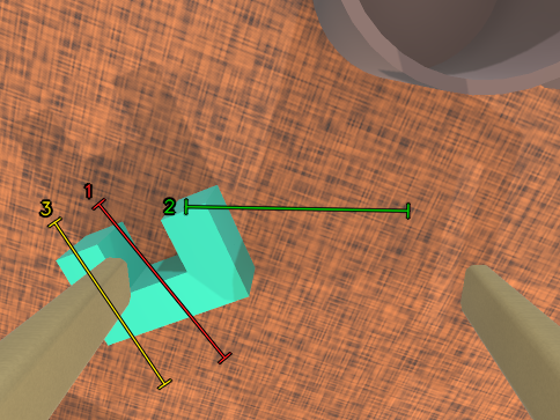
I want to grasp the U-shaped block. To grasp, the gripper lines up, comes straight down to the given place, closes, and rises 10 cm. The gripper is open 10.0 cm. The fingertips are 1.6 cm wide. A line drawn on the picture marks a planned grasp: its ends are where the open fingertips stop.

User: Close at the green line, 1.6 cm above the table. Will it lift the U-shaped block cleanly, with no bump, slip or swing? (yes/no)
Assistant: no
